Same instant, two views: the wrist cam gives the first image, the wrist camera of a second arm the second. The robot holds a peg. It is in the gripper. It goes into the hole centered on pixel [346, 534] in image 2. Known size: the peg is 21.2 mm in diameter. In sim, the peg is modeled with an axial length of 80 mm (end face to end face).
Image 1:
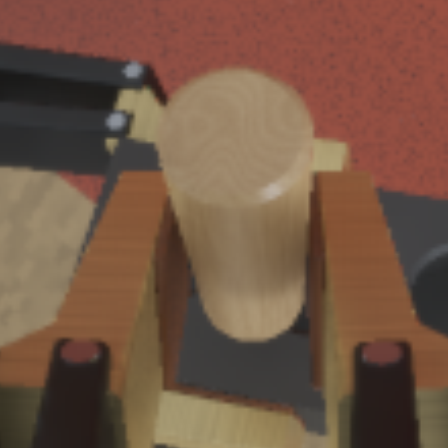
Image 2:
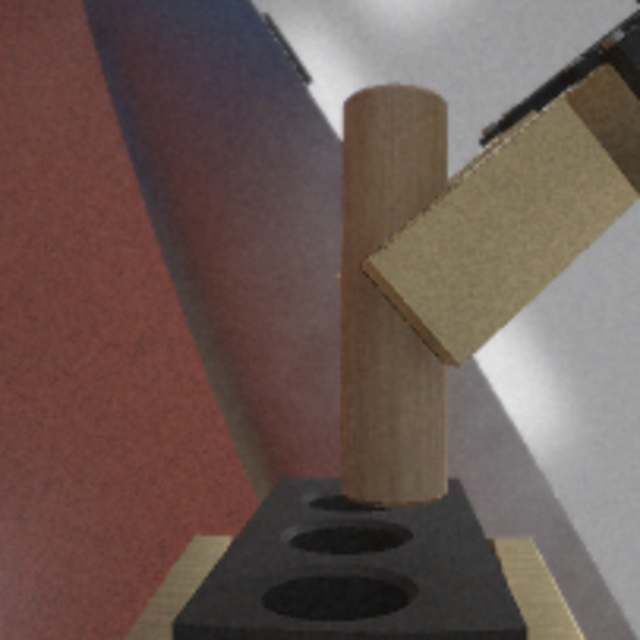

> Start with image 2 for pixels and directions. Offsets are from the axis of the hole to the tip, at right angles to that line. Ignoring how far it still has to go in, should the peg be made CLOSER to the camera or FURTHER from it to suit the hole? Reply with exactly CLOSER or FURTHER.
FURTHER
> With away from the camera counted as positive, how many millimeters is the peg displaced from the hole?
-11 mm
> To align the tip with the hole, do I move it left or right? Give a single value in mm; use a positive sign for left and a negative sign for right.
10
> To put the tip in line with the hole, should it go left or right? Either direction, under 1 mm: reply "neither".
Left
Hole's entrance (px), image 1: (313, 274)
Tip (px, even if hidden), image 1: (252, 294)
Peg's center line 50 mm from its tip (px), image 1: (243, 211)
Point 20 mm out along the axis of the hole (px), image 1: (316, 246)
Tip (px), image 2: (394, 496)
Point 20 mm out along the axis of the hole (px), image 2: (345, 444)
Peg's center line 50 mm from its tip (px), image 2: (394, 245)
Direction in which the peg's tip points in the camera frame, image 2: [0.00, 1.00, 0.04]
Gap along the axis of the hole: 11 mm
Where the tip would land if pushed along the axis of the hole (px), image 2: (394, 550)
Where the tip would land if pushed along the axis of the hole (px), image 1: (254, 307)
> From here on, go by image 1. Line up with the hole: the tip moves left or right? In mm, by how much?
Right, 13 mm
